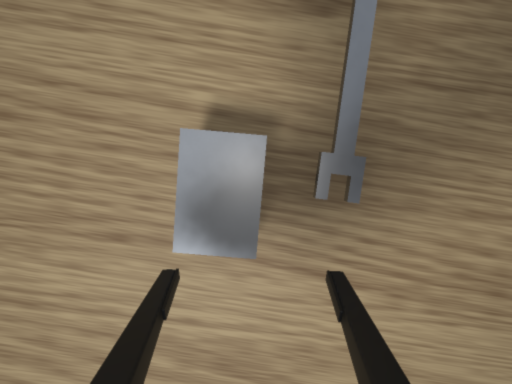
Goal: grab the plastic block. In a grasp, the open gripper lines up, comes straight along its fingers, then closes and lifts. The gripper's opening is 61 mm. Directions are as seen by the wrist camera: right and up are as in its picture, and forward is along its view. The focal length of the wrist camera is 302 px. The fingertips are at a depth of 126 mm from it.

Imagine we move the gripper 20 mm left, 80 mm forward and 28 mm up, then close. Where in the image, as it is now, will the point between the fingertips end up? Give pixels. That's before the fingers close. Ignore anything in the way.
(224, 201)

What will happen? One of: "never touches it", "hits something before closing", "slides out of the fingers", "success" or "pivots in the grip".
success

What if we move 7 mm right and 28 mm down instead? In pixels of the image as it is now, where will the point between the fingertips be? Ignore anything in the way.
(269, 340)

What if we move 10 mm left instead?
(228, 274)

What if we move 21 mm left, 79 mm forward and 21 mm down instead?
(223, 272)

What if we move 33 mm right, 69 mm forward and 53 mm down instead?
(305, 326)
